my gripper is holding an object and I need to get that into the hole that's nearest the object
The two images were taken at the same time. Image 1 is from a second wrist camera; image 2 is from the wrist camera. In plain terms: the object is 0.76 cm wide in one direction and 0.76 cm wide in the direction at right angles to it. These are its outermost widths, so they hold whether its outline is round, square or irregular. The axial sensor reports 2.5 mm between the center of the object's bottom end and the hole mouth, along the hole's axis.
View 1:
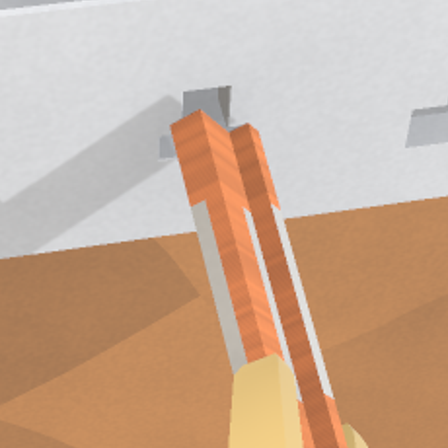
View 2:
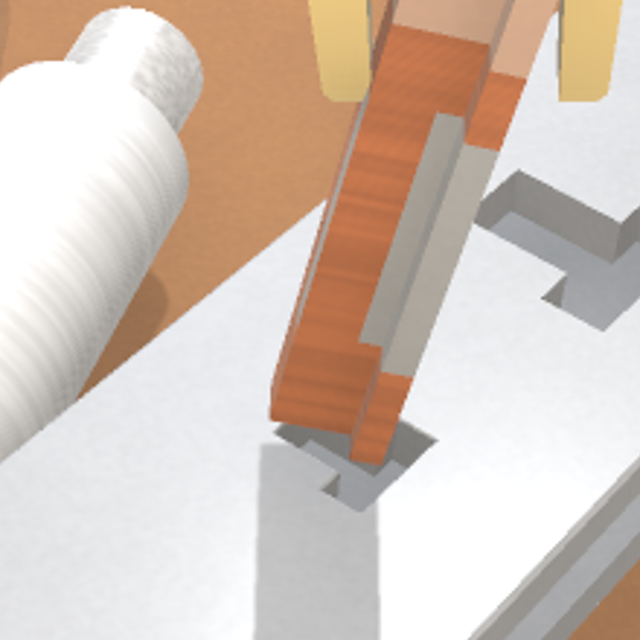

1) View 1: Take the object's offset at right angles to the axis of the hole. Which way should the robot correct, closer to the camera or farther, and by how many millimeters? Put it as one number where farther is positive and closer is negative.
+1.6 mm

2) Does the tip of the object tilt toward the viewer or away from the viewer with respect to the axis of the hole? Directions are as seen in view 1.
toward

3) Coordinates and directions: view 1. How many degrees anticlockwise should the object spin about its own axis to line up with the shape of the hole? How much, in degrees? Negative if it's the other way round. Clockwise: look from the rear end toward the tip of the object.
-35

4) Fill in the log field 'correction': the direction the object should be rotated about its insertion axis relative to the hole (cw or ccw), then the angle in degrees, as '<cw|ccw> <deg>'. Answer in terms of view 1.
cw 35
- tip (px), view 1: [204, 131]
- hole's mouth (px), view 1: [205, 122]
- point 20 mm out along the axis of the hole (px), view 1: [252, 283]
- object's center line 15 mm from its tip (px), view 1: [241, 268]
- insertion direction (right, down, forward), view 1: [-0.21, -0.82, 0.53]
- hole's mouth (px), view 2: [346, 444]
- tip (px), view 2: [325, 413]
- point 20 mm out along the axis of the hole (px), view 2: [371, 214]
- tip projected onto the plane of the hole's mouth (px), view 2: [323, 439]
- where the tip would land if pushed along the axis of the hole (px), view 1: [199, 112]

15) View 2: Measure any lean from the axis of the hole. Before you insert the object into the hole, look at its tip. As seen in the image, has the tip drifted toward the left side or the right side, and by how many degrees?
The left side, 9 degrees
